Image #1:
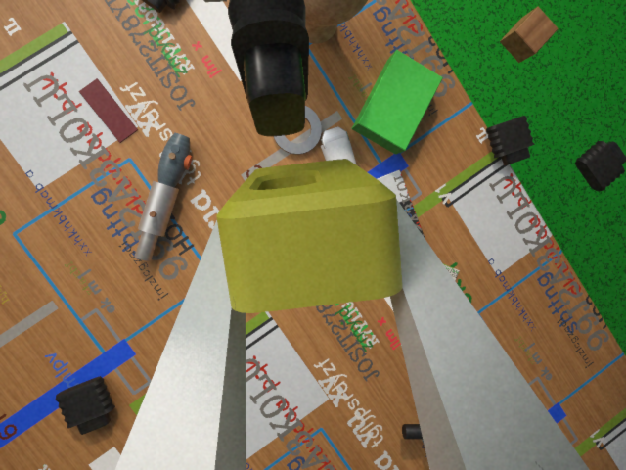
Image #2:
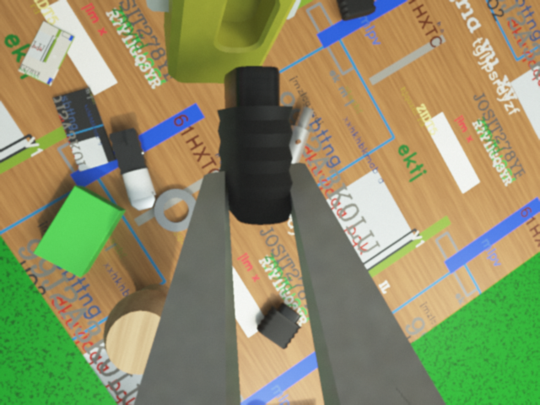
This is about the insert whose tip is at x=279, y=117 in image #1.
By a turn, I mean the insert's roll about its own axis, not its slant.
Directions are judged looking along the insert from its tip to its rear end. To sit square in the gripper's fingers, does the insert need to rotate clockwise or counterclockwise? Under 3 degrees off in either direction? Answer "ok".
Clockwise
